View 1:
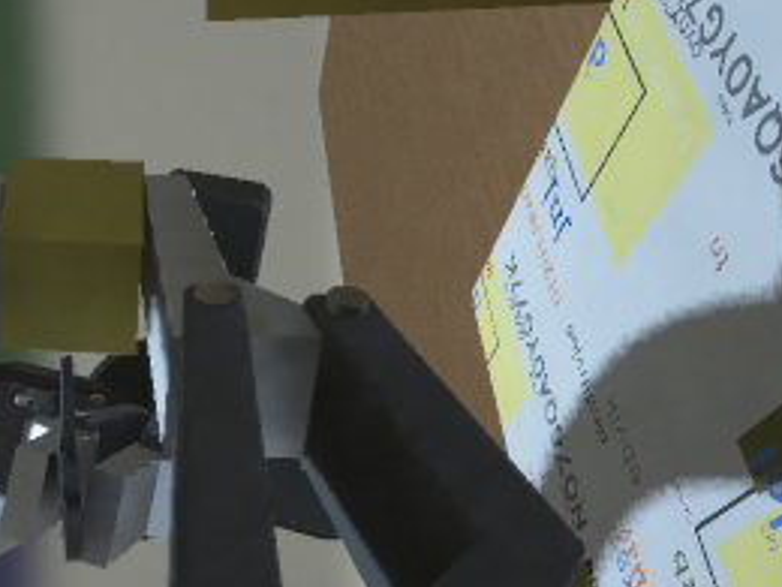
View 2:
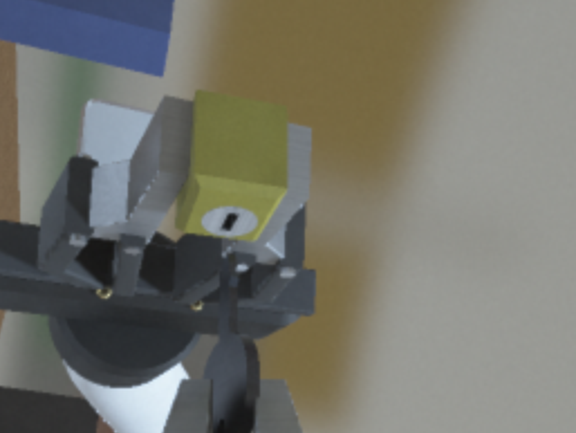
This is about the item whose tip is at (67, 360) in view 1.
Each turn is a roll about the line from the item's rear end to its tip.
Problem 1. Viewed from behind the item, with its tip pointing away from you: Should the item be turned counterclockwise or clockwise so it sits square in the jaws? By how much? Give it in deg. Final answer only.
Counterclockwise, 23.9°
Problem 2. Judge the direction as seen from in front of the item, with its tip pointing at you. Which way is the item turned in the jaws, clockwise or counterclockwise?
Counterclockwise
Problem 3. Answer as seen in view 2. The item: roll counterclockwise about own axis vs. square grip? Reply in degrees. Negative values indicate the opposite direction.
-23.9
